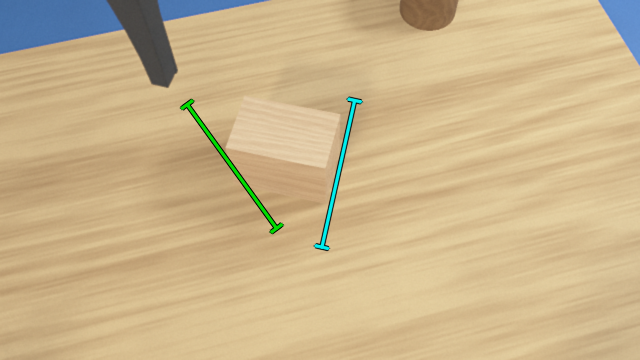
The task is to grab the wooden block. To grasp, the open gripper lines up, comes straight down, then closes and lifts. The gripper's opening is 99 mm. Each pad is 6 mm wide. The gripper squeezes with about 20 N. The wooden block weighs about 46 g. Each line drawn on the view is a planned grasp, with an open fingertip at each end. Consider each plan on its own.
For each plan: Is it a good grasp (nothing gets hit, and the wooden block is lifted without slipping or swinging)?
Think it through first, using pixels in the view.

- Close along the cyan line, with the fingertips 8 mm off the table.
Open fingertips: (321, 247) and (354, 100)
Way in: clear.
The fingers overlap it by 32 mm from their tips.
They only catch its edge, so the first finger pushes it aside.
Answer: No.

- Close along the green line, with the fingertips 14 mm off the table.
Open fingertips: (187, 104) and (276, 228)
Way in: clear.
The fingers overlap it by 26 mm from their tips.
They meet a corner or a slope.
That's too steep for friction to hold.
Answer: No.
